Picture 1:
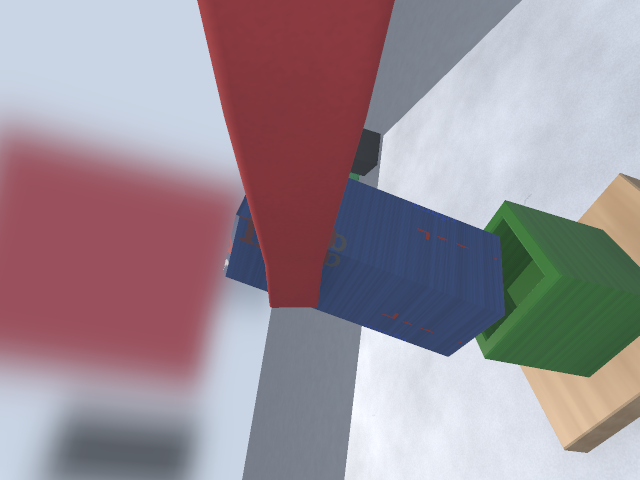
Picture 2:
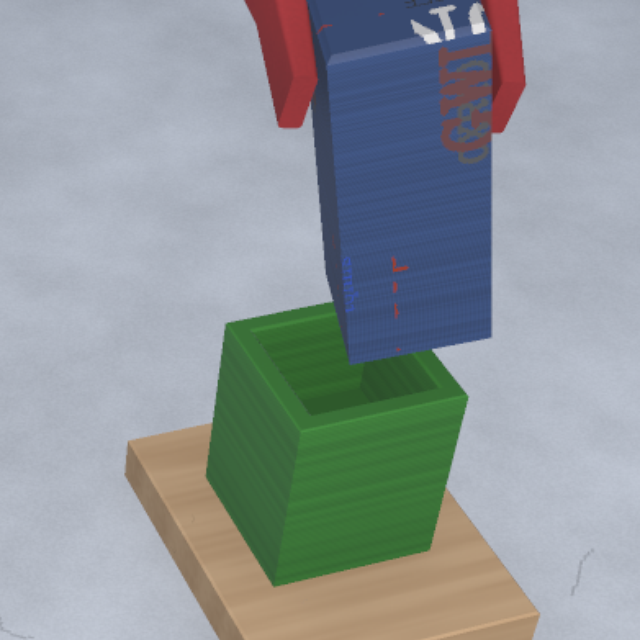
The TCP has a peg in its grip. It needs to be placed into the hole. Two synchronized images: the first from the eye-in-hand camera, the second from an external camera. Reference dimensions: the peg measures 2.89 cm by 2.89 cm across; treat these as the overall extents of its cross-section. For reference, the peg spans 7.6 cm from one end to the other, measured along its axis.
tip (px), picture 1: (476, 298)
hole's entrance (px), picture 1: (494, 277)
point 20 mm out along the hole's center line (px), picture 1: (443, 264)
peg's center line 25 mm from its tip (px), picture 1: (403, 271)
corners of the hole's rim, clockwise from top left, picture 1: (502, 217), (543, 275), (486, 338), (457, 278)
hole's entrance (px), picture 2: (344, 357)
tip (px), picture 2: (406, 308)
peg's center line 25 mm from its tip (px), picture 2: (402, 216)
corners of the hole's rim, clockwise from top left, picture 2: (253, 330), (376, 305), (439, 386), (311, 413)
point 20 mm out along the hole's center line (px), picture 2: (359, 280)
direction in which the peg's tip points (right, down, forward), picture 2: [0.22, 0.61, 0.76]
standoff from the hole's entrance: 11.2 mm
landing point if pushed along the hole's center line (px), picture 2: (397, 351)
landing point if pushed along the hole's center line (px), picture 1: (506, 305)
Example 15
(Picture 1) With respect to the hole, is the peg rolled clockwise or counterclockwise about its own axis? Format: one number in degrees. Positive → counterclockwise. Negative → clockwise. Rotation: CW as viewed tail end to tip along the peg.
-15.5
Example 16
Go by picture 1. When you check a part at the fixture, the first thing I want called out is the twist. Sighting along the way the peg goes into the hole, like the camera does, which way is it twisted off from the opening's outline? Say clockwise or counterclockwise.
clockwise
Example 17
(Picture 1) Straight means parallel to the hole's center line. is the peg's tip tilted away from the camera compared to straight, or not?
no
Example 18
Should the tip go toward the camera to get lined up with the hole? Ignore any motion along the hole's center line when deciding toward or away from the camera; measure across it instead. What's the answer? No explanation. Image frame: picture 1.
no
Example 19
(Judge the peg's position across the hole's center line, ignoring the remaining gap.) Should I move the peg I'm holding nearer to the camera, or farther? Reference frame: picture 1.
I should move it farther.
